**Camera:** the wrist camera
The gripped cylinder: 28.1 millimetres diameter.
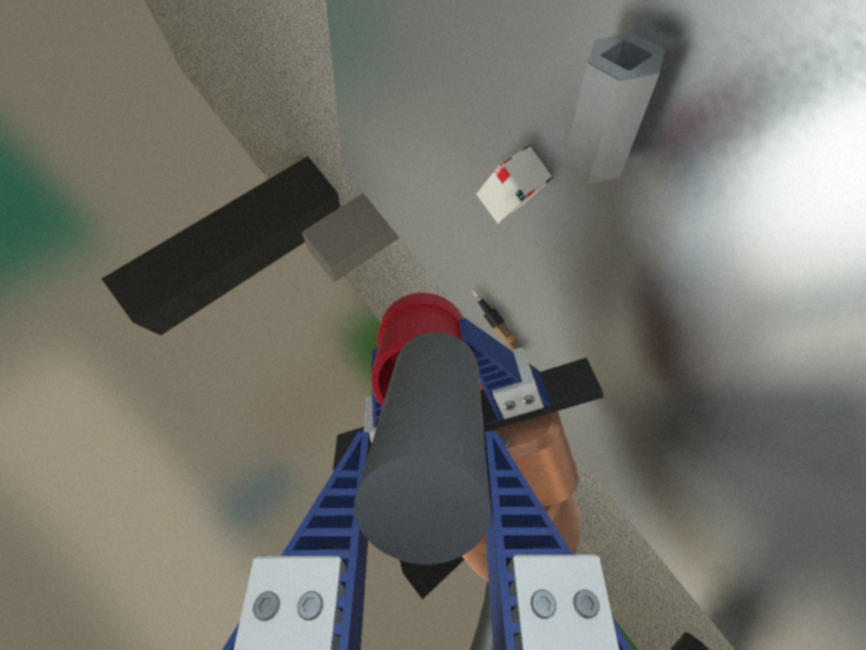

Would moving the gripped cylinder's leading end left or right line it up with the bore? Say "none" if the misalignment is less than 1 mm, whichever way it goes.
left

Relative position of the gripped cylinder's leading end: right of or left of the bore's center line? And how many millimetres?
6 mm right

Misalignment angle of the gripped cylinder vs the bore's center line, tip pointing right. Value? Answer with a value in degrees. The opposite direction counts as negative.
2.6

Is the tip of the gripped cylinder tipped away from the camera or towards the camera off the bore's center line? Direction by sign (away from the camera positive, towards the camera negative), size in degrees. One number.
5.1

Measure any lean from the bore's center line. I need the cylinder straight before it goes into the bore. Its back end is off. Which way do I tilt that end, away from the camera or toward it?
Away from the camera.

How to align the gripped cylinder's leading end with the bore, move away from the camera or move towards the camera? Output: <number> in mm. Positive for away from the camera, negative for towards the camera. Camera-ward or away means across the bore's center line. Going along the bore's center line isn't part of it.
6

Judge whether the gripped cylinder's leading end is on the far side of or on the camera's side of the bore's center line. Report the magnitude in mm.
6 mm to the camera's side
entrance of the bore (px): (419, 383)
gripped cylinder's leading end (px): (436, 370)
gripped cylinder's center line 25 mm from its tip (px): (432, 410)
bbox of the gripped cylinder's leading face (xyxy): [395, 332, 477, 406]
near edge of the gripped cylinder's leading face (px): (438, 332)
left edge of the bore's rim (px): (378, 381)
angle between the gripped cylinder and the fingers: 30.7 degrees
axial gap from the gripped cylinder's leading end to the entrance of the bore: 2 mm
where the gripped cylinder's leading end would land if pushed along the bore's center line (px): (436, 368)
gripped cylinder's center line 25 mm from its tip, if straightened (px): (436, 416)
